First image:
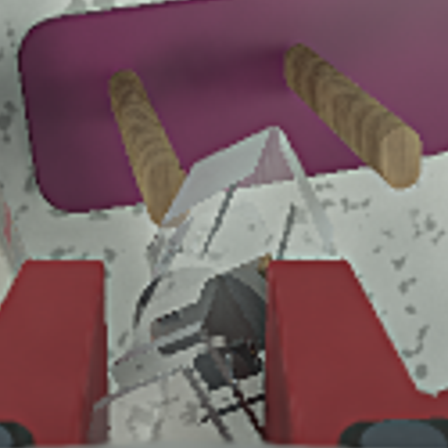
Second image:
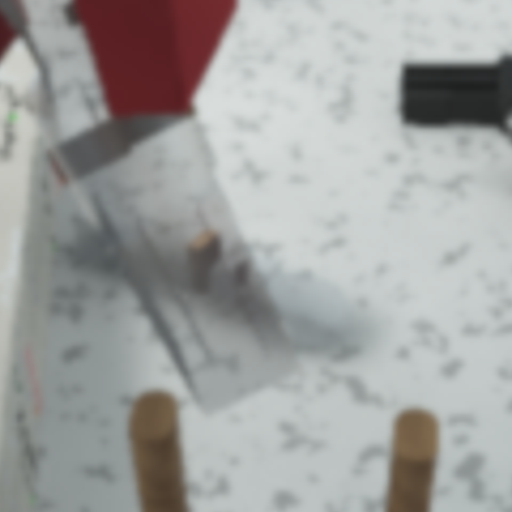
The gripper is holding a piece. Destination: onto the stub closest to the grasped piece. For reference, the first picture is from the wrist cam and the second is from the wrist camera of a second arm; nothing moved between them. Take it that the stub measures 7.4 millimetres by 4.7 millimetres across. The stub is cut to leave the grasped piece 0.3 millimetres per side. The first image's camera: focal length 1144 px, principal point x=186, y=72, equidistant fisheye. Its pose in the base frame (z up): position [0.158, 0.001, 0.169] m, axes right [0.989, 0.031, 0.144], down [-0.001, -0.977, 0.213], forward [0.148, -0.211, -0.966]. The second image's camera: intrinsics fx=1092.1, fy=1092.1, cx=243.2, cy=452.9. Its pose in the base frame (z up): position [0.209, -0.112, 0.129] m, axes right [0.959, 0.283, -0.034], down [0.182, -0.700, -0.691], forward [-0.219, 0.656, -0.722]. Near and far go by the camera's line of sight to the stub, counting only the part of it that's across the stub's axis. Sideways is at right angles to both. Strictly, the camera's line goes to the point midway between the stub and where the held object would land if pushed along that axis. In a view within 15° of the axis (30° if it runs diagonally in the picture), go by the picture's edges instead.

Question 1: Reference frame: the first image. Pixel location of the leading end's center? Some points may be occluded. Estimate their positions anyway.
x=263, y=198
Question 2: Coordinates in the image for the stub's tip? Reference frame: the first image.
x=167, y=197
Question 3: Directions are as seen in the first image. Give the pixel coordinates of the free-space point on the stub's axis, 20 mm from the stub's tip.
x=195, y=265
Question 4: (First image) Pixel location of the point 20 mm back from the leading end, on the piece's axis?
x=233, y=283
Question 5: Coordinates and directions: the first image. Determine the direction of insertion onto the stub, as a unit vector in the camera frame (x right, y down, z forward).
[-0.14, -0.21, 0.97]
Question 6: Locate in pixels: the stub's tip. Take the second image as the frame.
x=152, y=413
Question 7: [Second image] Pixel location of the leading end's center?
x=239, y=357
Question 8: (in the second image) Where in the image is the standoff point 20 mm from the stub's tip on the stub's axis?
x=131, y=253
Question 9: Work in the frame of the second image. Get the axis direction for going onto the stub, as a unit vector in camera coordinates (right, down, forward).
[0.03, 0.69, 0.72]
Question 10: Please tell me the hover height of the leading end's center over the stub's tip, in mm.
7.7
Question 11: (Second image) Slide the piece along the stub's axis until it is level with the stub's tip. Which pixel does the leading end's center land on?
x=242, y=414
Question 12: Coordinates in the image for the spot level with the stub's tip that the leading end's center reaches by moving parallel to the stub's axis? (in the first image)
x=249, y=176
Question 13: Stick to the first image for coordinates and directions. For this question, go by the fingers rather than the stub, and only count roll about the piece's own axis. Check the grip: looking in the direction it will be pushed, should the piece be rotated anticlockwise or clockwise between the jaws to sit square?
It should be rotated clockwise between the jaws.
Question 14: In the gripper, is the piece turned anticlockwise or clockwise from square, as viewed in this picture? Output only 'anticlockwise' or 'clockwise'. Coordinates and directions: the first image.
anticlockwise
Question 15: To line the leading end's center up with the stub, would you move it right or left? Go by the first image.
left
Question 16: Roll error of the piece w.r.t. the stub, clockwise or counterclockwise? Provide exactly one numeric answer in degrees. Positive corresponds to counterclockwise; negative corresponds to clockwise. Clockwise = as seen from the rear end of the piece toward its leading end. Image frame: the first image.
23
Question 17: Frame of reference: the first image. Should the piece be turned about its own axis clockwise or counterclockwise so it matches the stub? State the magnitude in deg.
23 degrees clockwise
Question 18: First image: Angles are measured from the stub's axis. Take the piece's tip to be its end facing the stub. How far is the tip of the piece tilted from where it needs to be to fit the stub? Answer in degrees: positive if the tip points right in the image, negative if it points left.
+19°
